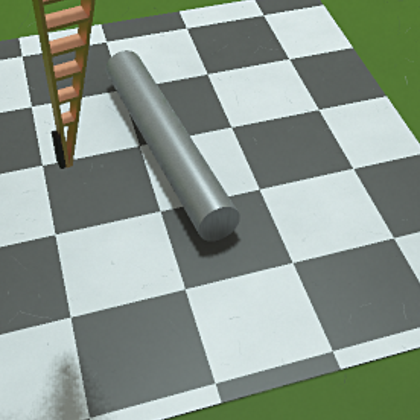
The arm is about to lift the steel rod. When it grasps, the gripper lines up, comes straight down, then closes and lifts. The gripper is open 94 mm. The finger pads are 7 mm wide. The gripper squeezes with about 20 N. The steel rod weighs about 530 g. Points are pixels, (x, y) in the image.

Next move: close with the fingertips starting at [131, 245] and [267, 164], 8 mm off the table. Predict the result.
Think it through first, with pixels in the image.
Way in: clear.
The fingers overlap it by 16 mm from their tips.
Width at the pads: 25 mm
Once gripped, the pads press on it about 15° from head-on.
Weight: about 530 g
Center of mass: [166, 136], 56 mm horizontally from the middle of where it's gripped
That's more twist than the pads can resist.
Answer: It swings in the fingers, since they grip too far from its center of mass.
